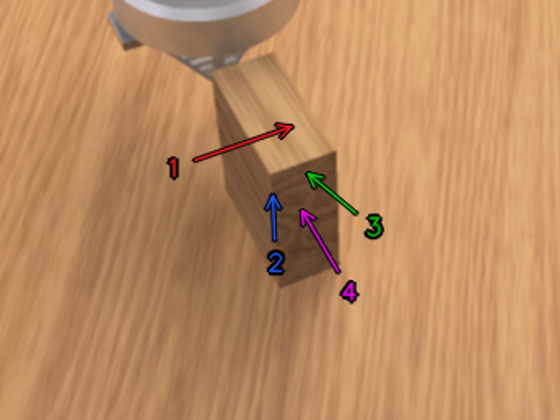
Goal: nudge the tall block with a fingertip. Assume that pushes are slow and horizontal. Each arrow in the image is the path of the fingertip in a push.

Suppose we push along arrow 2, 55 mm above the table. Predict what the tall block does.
It slides along with almost no turn.
